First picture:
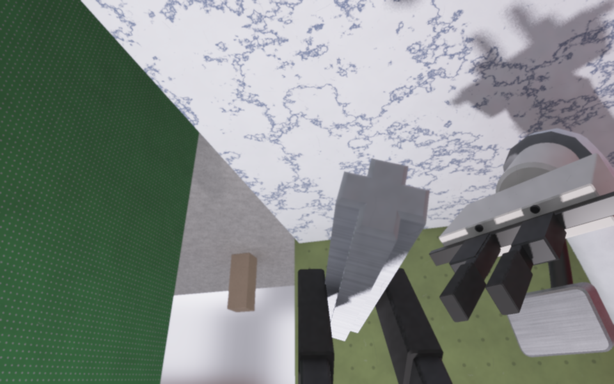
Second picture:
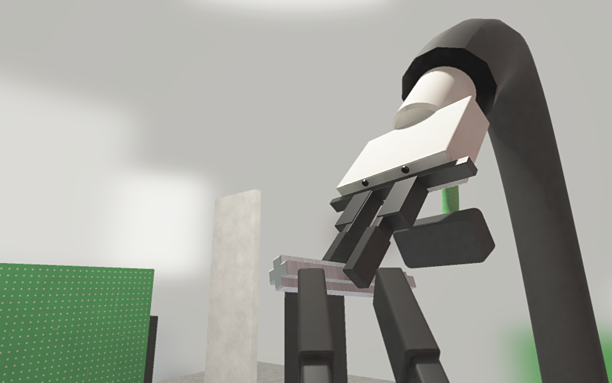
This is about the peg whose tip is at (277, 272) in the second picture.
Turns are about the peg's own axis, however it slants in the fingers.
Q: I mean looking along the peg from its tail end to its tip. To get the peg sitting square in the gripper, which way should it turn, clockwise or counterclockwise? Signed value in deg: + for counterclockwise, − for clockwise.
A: 16.5
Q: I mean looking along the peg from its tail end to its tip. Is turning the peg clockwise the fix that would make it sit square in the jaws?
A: no
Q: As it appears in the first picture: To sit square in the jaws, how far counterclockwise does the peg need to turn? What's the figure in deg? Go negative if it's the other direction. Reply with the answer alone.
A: 16.5
